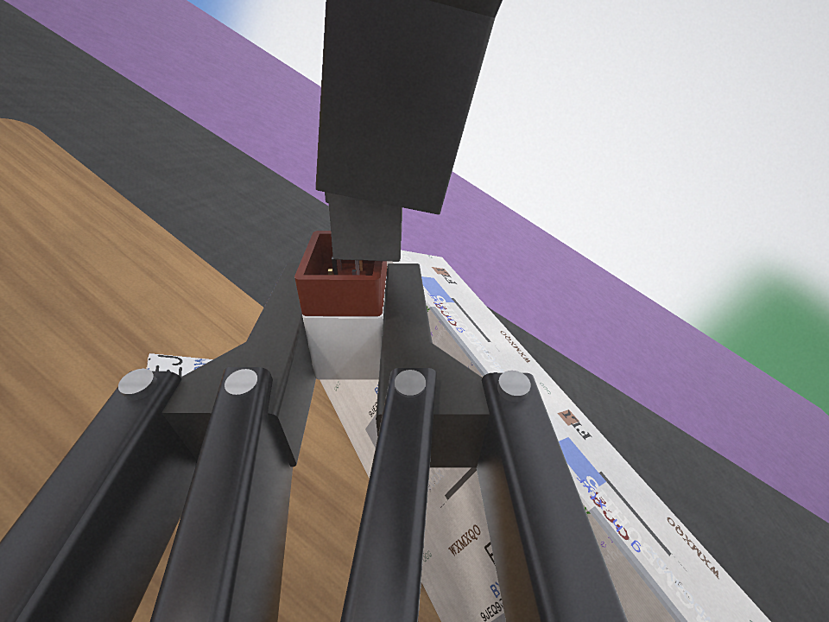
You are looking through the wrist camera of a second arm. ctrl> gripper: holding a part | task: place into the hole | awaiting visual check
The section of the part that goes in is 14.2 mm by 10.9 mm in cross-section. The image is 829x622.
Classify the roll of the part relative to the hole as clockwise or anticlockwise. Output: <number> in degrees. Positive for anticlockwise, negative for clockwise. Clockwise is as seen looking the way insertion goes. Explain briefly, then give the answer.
Across its leading end, its midline runs from x=339, y=240 to x=401, y=242
Matched to the hole, that would run from x=339, y=240 to x=401, y=243
So it's rolled about 0°
Final answer: 0
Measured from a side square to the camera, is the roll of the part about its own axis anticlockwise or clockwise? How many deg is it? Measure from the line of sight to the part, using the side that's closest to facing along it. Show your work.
Across its leading end, its midline runs from x=339, y=240 to x=401, y=242
Square to the camera, that would run from x=339, y=242 to x=401, y=241
So it's rolled about 5° clockwise
Final answer: clockwise, 5°
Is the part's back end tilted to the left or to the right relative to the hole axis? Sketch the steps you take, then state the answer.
Leading end at x=370, y=241
10 mm back along its center line: x=369, y=186
If it were straight, that would be at x=366, y=186
The difference has a component of 2.4 px to the right
At about 6.18 px/mm, that's 2.4 / 6.18 = 0.4 mm
Its back end leans asin(0.4 / 10) = 2° that way, so its leading end points to the left
Final answer: right
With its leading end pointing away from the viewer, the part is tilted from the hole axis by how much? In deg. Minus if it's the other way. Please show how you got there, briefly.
If it were straight, the part would be seen about 62° from end-on
It's seen about 63° from end-on
Its back end leans 63 - 62 = 1° away from the viewer, so its leading end points toward the viewer
Final answer: -1
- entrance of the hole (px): x=344, y=252
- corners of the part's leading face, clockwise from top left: x=344, y=224, x=402, y=226, x=400, y=262, x=333, y=260
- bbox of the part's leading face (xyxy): [333, 224, 402, 262]
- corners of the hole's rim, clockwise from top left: x=319, y=233, x=378, y=234, x=372, y=275, x=303, y=275
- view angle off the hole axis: 61°
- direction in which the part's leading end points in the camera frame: [-0.04, 0.81, 0.59]
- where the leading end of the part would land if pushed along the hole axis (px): x=371, y=252
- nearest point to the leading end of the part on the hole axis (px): x=342, y=242
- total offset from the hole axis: 4.9 mm
